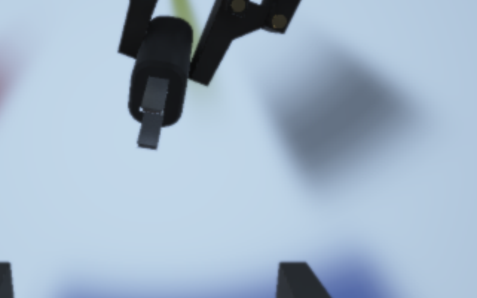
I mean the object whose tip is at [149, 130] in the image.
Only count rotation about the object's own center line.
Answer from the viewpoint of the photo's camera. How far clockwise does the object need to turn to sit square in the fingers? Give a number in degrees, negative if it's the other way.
14.2
